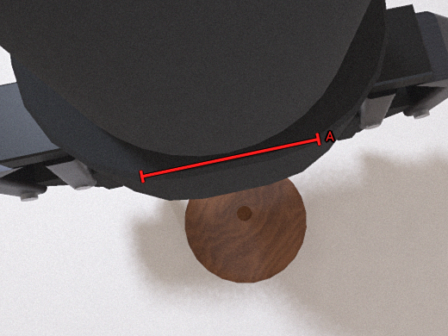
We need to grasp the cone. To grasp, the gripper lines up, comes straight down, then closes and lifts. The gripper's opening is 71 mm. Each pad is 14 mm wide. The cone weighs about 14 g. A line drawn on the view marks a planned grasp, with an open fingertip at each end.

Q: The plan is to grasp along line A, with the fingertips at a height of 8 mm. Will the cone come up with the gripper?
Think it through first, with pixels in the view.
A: Open fingertips: (142, 176) and (318, 139)
Way in: clear.
The fingers overlap it by 2 mm from their tips.
They meet a corner or a slope.
That's too steep for friction to hold.
Answer: No.
